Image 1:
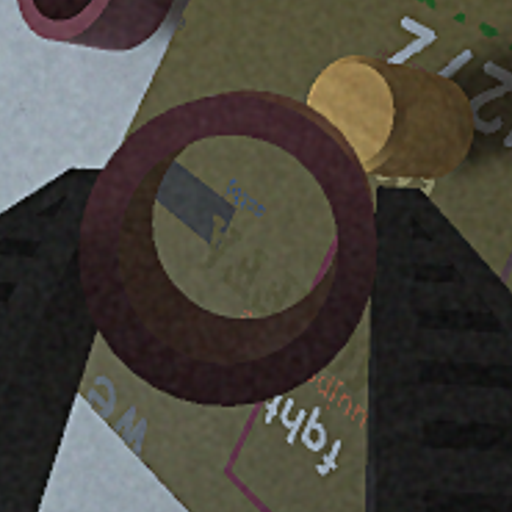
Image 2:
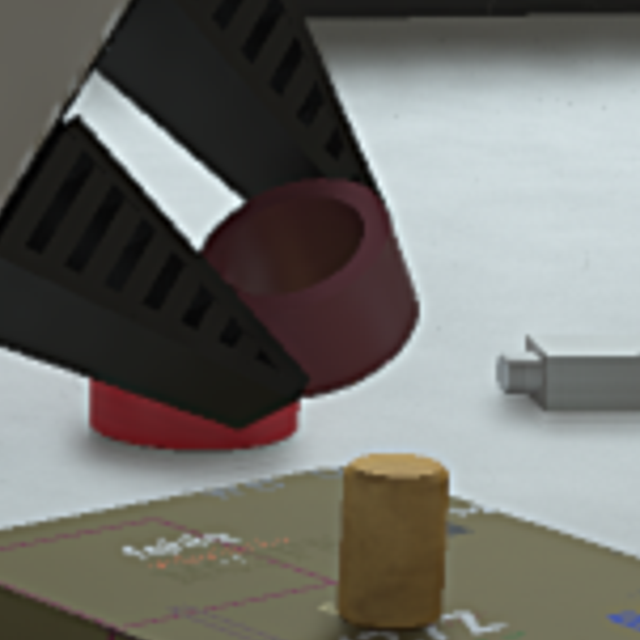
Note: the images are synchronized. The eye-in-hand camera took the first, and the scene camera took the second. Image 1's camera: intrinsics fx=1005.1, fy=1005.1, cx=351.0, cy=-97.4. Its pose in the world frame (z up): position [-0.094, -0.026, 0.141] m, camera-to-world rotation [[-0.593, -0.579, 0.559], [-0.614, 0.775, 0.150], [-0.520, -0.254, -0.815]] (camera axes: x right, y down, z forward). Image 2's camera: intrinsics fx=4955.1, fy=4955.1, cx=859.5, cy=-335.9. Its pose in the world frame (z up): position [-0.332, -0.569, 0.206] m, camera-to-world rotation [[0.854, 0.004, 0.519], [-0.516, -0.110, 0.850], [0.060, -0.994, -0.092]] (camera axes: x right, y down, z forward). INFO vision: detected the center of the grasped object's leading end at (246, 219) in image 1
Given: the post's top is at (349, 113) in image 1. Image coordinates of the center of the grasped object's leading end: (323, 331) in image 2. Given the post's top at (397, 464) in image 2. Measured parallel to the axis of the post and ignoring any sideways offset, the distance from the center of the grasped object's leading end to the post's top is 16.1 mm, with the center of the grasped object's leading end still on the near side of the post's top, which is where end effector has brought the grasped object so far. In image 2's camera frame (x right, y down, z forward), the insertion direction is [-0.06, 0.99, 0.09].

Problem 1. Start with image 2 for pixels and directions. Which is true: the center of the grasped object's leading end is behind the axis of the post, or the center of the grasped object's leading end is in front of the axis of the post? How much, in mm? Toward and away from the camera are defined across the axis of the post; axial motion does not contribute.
behind, 6.3 mm

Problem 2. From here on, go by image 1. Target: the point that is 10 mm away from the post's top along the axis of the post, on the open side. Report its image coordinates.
(302, 105)

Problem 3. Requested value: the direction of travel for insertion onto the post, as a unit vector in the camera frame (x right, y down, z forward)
[0.52, 0.25, 0.82]

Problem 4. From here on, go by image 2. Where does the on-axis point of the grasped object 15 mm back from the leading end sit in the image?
(293, 247)

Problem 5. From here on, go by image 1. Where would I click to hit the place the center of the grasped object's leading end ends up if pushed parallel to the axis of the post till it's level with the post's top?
(329, 219)

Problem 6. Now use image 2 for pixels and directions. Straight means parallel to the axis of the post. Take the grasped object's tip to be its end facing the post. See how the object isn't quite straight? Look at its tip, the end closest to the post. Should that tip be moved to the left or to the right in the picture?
Left

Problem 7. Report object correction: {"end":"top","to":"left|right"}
{"end":"top","to":"right"}

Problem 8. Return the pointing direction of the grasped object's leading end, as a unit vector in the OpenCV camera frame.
[0.21, 0.82, 0.54]

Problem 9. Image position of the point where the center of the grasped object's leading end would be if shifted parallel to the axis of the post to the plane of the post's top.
(317, 449)

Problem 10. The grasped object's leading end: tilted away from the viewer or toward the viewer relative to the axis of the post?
away

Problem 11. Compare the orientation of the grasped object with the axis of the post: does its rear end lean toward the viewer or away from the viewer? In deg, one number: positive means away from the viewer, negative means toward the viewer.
-27

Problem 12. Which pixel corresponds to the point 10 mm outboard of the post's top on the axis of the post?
(401, 391)

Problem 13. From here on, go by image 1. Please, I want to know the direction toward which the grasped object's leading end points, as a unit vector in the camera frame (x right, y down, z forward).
[0.01, 0.15, 0.99]

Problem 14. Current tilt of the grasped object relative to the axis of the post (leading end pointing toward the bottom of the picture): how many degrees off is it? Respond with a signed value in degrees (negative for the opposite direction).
-6

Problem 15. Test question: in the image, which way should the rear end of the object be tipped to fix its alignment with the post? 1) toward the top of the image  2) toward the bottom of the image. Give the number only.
1

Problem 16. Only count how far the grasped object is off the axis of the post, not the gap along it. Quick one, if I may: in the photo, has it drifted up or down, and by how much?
Down, 12.3 mm

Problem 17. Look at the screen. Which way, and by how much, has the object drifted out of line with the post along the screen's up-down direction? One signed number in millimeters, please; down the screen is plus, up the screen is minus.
+12.3 mm
